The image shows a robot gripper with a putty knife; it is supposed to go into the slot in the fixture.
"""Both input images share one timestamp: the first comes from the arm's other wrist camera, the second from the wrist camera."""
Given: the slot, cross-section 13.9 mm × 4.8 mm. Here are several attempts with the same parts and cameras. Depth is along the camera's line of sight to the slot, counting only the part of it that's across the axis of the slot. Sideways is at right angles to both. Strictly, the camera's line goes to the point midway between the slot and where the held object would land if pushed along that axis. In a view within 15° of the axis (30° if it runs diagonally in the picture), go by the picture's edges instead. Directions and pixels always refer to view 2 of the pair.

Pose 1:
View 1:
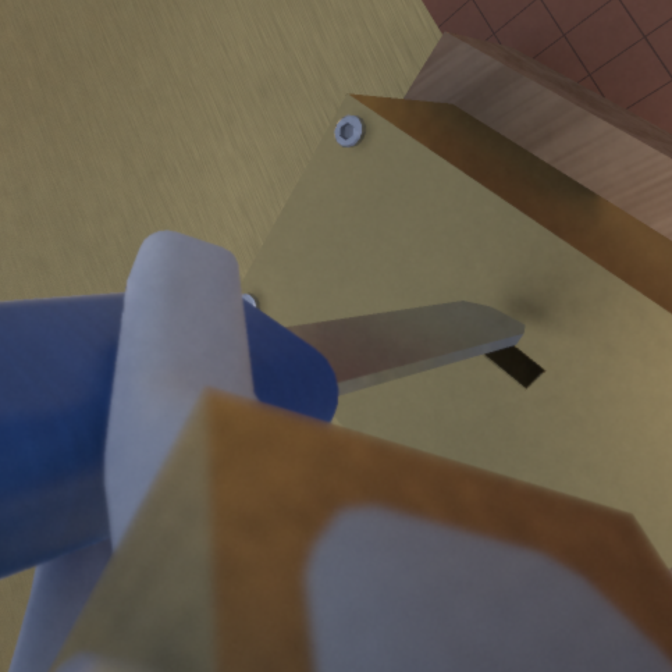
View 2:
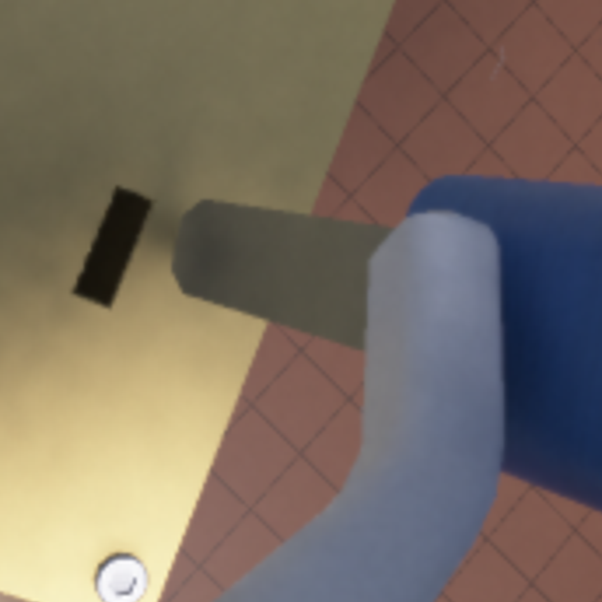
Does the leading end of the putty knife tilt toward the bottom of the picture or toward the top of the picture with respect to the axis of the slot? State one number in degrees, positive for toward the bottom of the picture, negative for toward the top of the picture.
0

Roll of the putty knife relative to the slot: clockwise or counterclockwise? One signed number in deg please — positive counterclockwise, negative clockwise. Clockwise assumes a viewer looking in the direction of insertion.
10

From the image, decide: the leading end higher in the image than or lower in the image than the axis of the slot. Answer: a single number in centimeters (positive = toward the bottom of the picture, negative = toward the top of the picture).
-0.04
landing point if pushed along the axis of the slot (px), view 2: (174, 241)

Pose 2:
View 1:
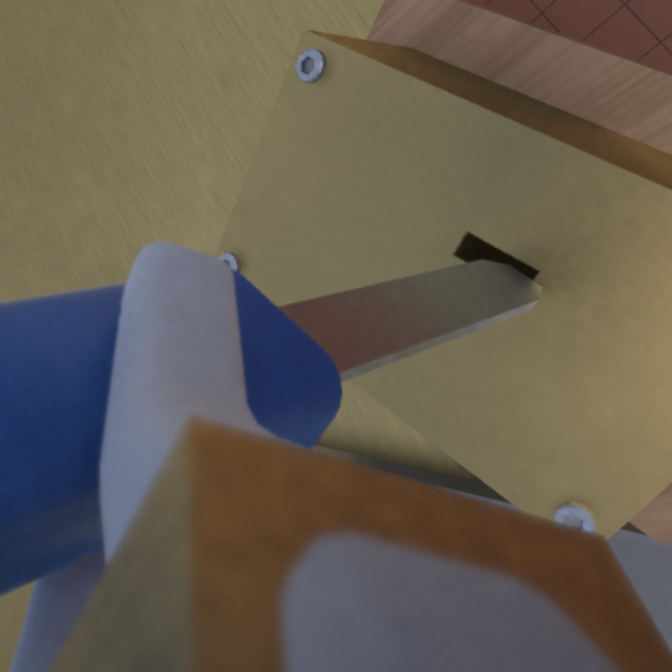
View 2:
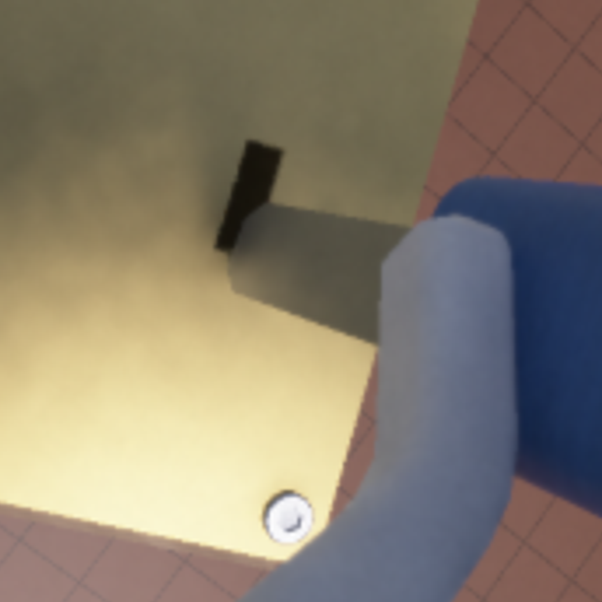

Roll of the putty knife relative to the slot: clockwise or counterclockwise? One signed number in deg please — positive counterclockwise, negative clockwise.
-5
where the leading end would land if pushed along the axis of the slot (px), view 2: (238, 244)

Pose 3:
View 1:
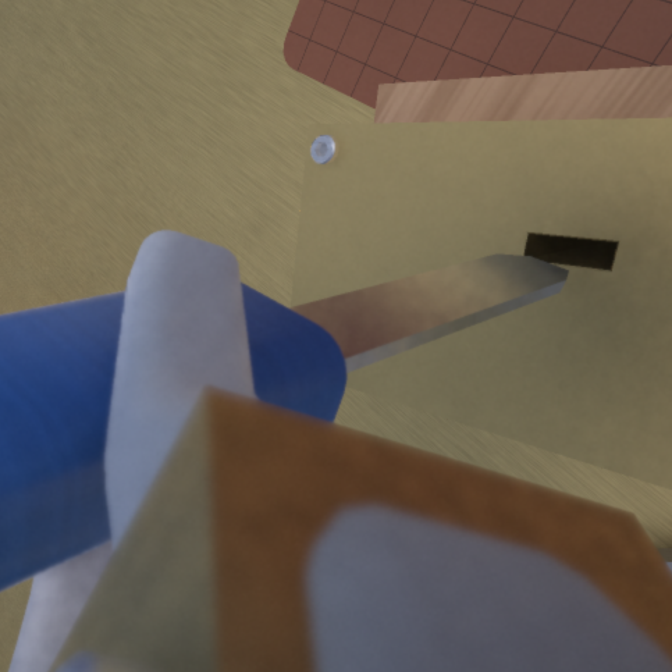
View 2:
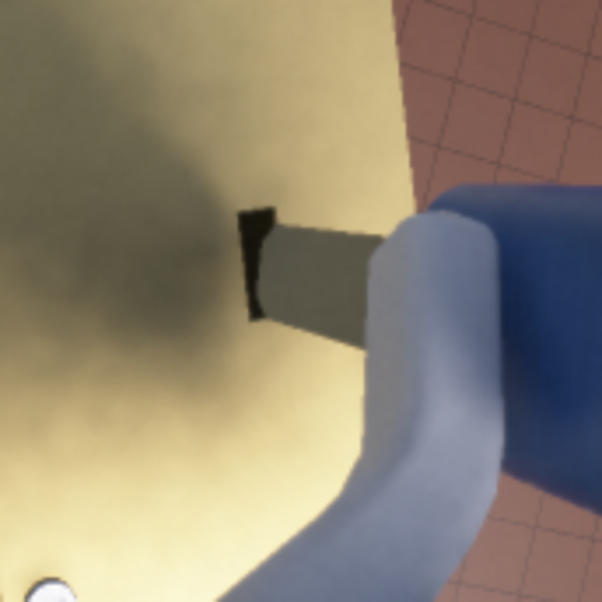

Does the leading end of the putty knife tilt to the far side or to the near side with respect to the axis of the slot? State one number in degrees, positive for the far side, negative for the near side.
3

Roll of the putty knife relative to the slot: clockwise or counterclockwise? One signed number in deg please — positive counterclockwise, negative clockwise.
-14

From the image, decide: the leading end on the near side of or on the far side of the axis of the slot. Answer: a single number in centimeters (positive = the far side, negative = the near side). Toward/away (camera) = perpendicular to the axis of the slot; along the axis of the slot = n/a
-0.20
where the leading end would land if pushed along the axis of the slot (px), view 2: (247, 264)

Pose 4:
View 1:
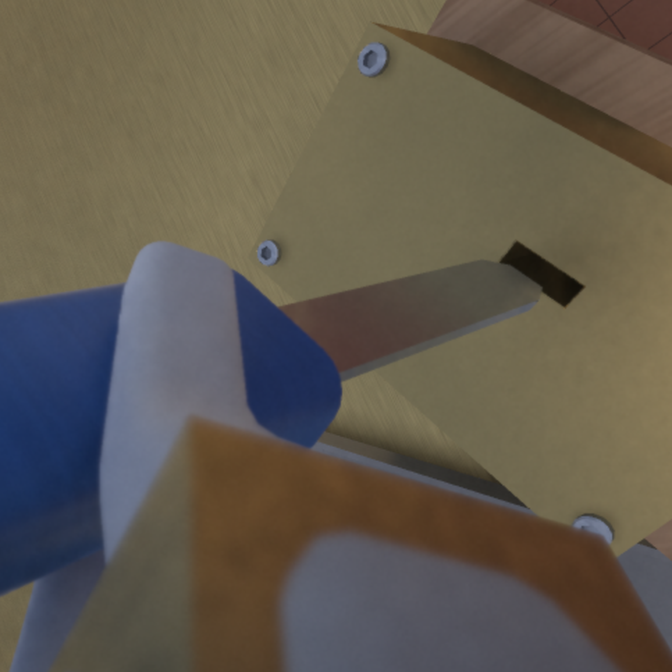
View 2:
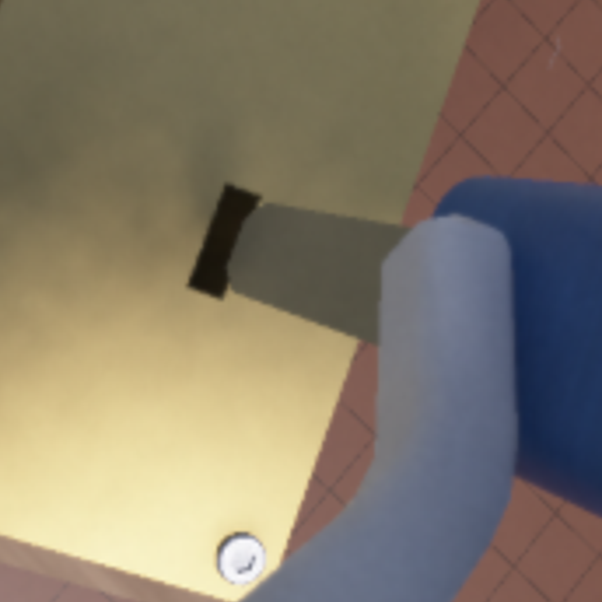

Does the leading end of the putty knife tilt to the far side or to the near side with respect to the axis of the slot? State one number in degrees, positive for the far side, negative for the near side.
0

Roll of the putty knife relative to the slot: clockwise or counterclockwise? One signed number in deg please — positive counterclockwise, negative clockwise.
0

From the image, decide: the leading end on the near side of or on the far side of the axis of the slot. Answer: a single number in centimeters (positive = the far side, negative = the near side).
0.00
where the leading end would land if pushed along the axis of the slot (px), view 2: (224, 241)

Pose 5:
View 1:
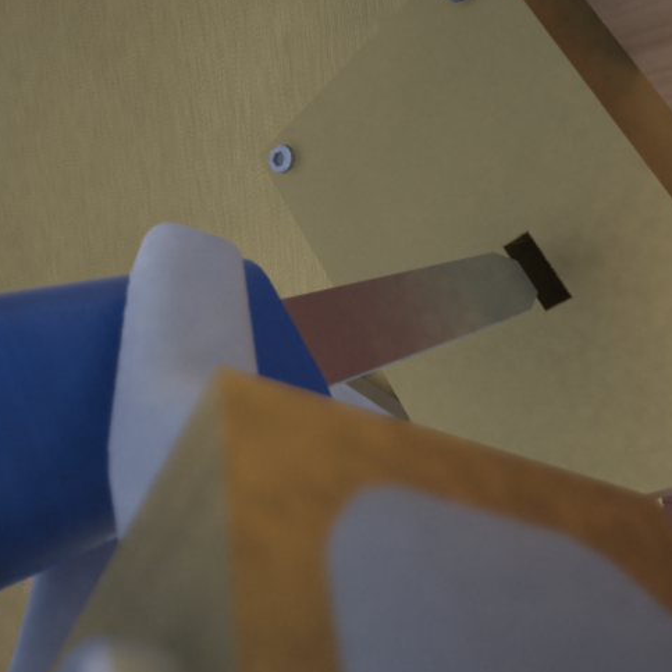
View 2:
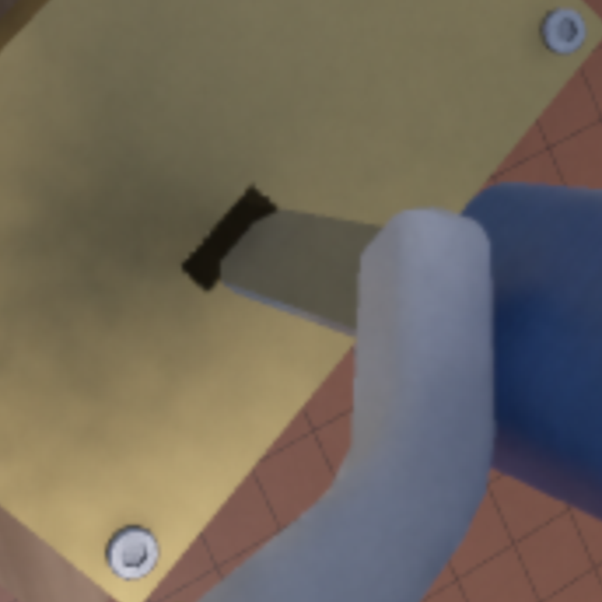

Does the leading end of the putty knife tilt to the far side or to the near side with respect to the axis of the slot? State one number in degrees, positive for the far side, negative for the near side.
0

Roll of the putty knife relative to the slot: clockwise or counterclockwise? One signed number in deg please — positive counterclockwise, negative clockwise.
0

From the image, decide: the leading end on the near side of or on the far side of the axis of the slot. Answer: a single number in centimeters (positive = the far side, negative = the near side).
-0.02
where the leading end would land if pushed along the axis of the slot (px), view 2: (227, 242)
